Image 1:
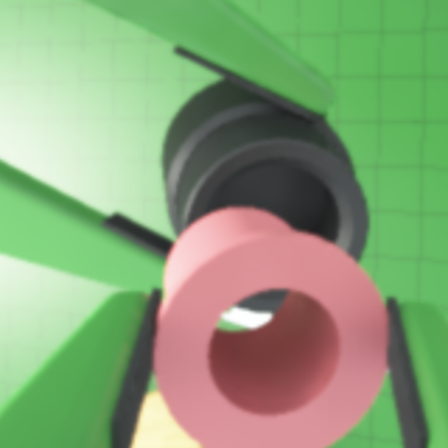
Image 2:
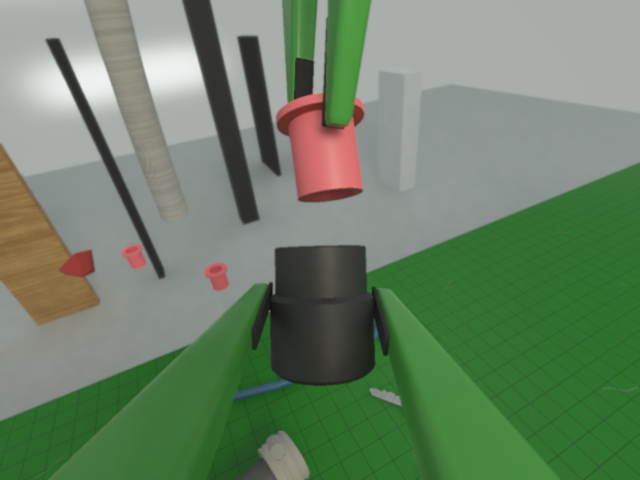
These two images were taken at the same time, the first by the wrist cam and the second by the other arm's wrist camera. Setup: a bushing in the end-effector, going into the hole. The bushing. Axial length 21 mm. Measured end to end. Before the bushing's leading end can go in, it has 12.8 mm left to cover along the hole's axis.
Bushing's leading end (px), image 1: [237, 278]
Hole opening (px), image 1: [277, 230]
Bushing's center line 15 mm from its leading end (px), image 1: [262, 327]
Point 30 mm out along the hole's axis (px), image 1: [325, 344]
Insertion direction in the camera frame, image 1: [-0.13, -0.28, 0.95]
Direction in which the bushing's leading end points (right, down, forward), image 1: [-0.18, -0.19, 0.97]
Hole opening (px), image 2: [320, 246]
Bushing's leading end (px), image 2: [330, 195]
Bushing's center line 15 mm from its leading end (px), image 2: [322, 138]
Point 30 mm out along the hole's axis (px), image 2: [317, 137]
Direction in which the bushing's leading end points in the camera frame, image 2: [0.13, 0.99, -0.05]
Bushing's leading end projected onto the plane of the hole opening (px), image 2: [331, 245]
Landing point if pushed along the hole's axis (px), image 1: [226, 236]

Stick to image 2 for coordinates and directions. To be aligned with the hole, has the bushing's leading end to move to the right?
No

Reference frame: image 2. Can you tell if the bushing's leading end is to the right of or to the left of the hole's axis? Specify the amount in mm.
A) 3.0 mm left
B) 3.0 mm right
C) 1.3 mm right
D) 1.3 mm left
B

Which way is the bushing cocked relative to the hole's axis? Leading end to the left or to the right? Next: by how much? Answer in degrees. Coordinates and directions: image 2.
6° right

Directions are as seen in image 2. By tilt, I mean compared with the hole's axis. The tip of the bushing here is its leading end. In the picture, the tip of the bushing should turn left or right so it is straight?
left

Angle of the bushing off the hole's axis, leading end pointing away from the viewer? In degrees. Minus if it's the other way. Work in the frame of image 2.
0

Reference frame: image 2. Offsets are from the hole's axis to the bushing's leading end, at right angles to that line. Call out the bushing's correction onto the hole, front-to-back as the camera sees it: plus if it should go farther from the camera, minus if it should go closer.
+5.9 mm
